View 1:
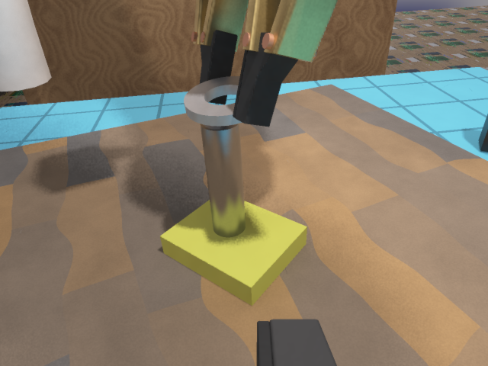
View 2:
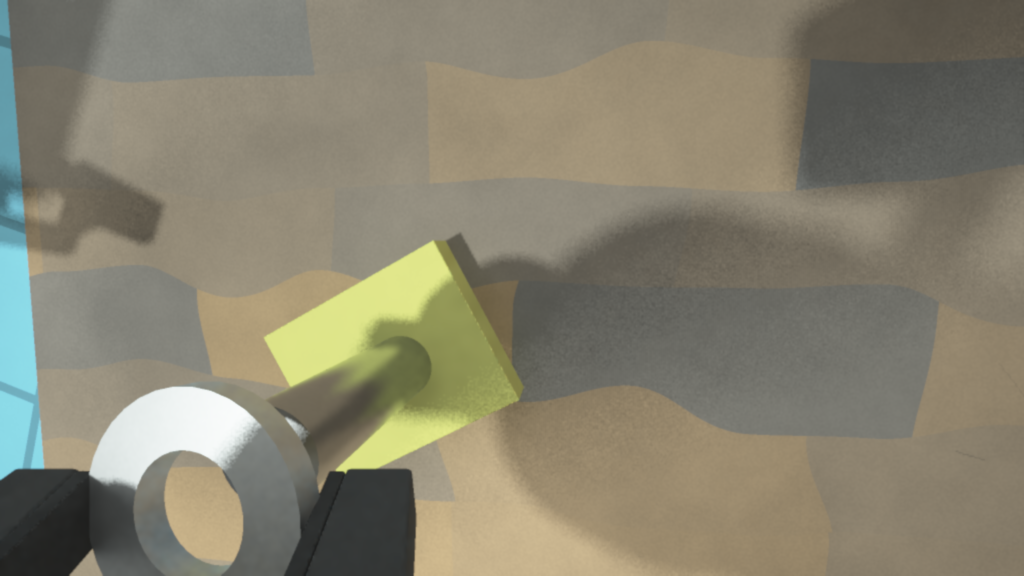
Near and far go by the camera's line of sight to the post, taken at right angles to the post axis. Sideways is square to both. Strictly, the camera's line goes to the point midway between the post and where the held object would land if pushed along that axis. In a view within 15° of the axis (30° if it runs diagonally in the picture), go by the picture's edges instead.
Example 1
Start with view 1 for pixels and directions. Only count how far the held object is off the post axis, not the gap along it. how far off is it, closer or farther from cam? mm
closer, 2 mm

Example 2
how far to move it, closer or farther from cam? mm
farther, 2 mm

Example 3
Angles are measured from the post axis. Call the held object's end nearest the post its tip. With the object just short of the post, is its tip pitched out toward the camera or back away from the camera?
Back away from the camera

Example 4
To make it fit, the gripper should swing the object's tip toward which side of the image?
Left

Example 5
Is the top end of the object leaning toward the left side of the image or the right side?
Left side

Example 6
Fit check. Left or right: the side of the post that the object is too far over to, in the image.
Right

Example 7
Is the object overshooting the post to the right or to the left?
right

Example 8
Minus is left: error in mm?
4 mm
